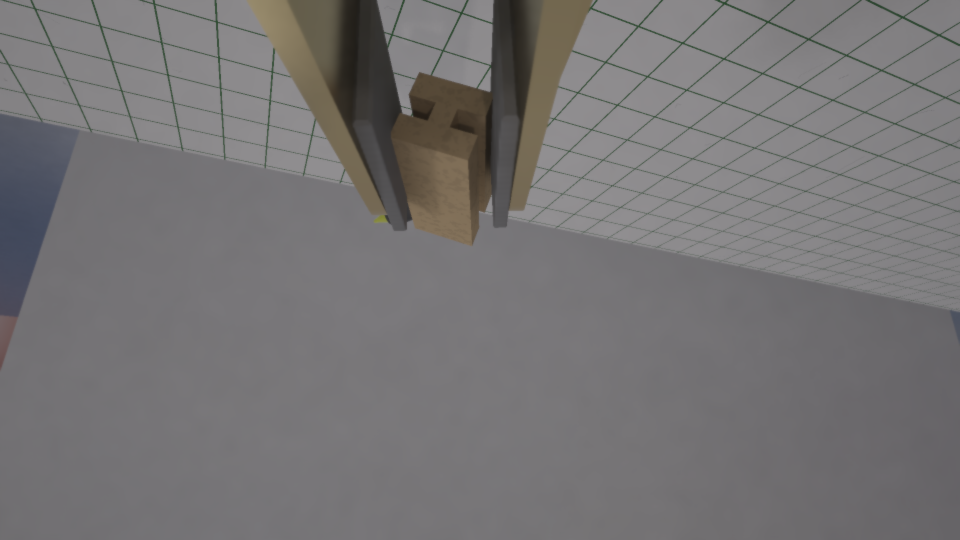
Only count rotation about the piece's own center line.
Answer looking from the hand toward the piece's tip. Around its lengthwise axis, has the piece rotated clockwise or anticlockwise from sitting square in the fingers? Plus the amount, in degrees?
Clockwise, 21°
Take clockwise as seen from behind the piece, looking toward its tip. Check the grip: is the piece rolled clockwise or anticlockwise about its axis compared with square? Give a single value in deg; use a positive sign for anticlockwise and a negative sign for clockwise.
-21
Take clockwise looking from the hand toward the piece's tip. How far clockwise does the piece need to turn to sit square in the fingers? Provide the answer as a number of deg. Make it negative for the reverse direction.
-21
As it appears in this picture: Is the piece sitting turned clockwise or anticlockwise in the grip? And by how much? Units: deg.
Clockwise, 21°
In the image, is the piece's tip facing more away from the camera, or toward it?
Away
